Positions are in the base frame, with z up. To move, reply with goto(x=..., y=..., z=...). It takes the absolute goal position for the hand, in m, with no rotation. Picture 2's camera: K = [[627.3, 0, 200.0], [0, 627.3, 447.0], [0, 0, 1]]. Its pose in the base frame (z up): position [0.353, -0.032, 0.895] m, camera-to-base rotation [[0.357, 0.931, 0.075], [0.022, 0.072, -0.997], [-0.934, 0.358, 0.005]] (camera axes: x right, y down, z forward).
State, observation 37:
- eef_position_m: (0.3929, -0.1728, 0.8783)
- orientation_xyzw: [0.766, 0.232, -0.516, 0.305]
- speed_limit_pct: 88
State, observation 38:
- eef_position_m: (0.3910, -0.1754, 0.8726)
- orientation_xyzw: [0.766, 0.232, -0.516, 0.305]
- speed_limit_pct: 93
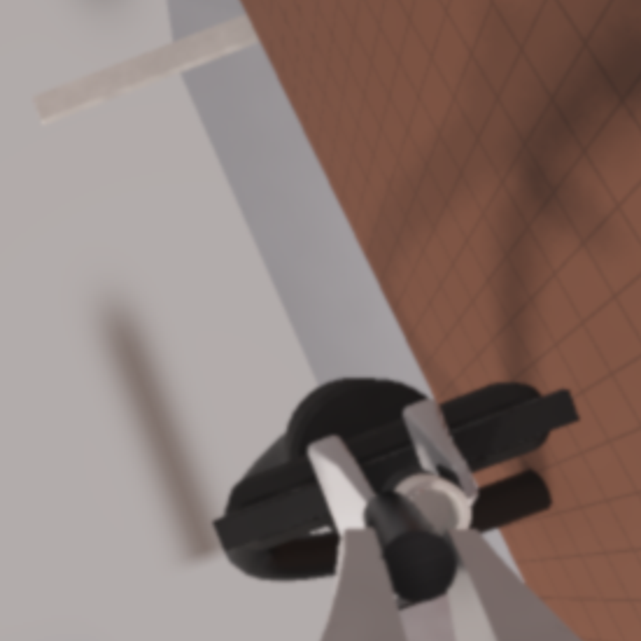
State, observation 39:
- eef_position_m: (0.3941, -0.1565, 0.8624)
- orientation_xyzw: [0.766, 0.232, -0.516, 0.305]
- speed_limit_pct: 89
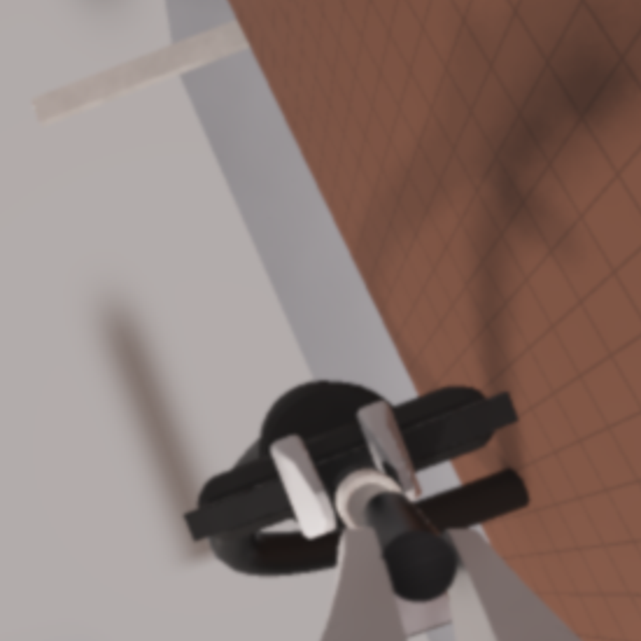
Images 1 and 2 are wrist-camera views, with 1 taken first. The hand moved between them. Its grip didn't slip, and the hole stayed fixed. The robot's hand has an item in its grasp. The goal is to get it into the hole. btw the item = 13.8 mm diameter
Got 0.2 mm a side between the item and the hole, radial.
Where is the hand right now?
(0.3941, -0.1565, 0.8624)

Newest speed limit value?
89%

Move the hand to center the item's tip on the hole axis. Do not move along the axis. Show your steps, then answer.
Now at (0.3941, -0.1565, 0.8624)
Move by (0.0021, -0.0001, 0.0008)
x: 0.3941 + 0.0021 = 0.3962
y: -0.1565 - 0.0001 = -0.1566
z: 0.8624 + 0.0008 = 0.8632
Final answer: goto(x=0.3962, y=-0.1566, z=0.8632)
